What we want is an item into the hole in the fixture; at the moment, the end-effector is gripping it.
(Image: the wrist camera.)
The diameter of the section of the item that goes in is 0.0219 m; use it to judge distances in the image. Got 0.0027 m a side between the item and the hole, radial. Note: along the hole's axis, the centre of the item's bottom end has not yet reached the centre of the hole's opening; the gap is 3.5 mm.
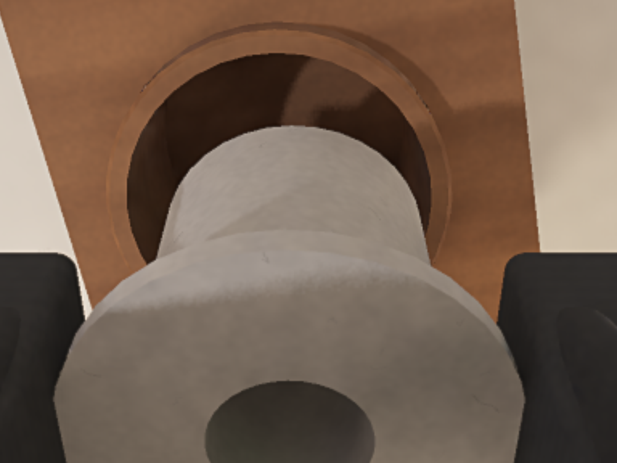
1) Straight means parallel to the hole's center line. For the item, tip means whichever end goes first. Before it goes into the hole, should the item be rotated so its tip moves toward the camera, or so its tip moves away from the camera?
It should be rotated so its tip moves away from the camera.

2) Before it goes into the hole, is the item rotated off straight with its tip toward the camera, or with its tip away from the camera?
It's rotated with its tip toward the camera.

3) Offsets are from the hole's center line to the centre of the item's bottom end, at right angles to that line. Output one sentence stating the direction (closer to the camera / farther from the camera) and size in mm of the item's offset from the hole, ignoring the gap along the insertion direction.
The item is 1.9 mm farther from the camera.
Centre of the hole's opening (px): (279, 203)
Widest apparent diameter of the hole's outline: 304 px
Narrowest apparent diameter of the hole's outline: 282 px
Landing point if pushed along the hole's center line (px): (294, 223)
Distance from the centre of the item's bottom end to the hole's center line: 2.4 mm
